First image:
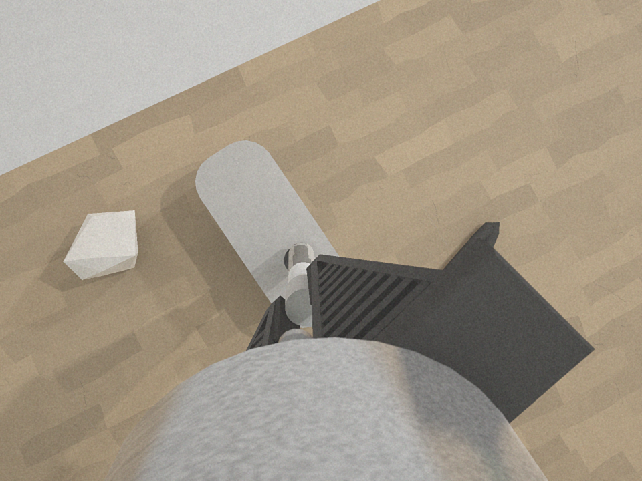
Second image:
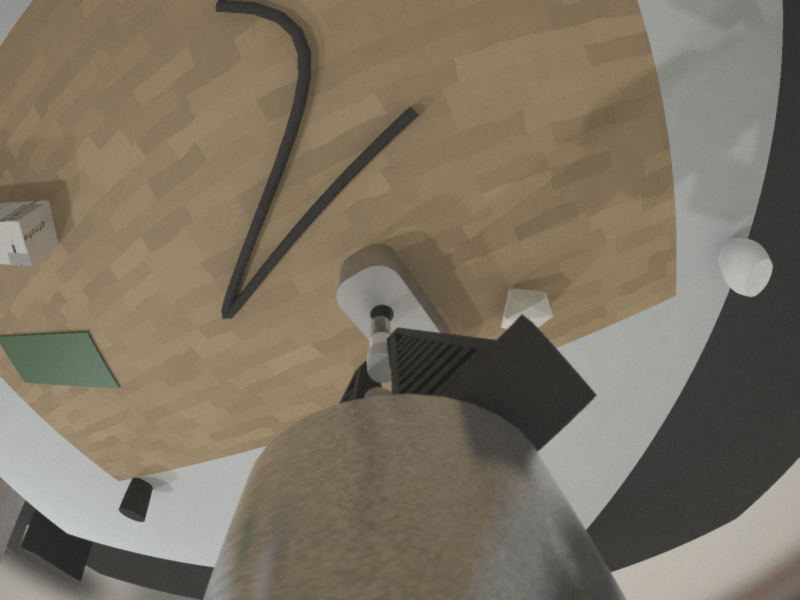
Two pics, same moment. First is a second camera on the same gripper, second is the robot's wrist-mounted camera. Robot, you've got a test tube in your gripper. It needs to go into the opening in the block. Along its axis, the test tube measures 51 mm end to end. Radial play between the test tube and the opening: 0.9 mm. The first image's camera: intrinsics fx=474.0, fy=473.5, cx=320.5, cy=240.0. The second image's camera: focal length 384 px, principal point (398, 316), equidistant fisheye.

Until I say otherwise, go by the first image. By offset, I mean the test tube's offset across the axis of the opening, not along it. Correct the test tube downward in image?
Yes
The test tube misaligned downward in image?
No
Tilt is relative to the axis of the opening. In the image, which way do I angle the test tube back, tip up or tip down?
Tip down
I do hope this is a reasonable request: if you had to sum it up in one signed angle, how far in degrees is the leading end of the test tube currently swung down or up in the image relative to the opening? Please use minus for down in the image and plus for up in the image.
+20°
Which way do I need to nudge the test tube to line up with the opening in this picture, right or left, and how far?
Left, 0.9 mm
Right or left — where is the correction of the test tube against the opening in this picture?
Left
